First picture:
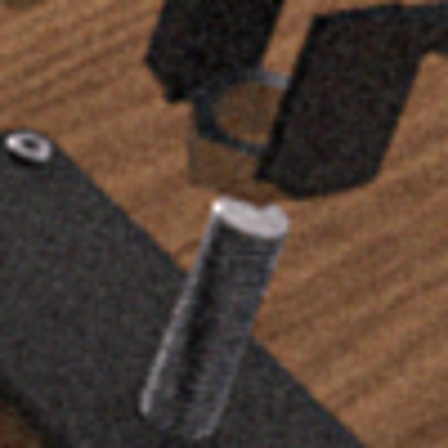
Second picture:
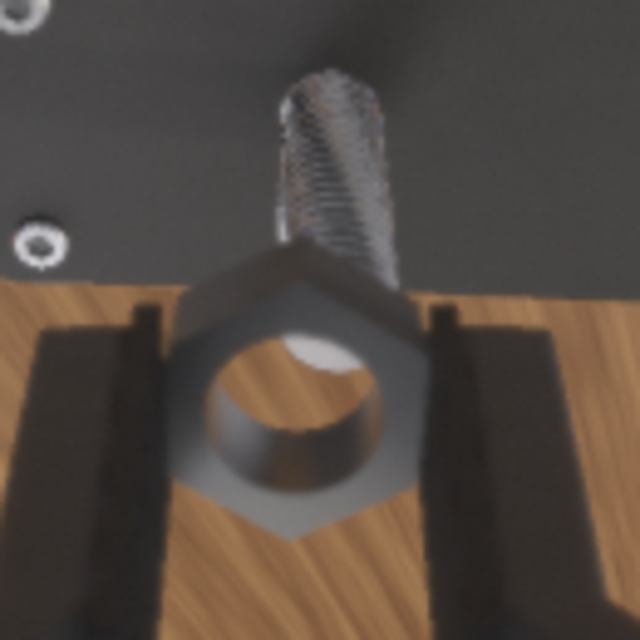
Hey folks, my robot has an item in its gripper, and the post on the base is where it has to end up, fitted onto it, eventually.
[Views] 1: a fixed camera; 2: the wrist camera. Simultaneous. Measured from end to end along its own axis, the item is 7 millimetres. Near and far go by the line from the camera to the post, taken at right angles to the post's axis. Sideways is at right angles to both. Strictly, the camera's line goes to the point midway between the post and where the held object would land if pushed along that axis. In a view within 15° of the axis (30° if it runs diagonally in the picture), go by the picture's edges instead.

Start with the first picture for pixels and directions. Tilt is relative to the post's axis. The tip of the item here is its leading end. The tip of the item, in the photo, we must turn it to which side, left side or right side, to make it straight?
left

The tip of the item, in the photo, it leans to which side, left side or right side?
right

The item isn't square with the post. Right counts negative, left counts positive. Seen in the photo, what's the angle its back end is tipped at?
9.5°

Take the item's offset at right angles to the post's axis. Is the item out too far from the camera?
No

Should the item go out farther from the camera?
Yes

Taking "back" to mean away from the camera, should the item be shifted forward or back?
back

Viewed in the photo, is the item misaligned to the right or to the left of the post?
Left

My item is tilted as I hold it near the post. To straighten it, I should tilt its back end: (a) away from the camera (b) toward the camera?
a

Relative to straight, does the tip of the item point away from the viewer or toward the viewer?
away

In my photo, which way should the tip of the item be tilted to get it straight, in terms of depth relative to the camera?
Toward the camera
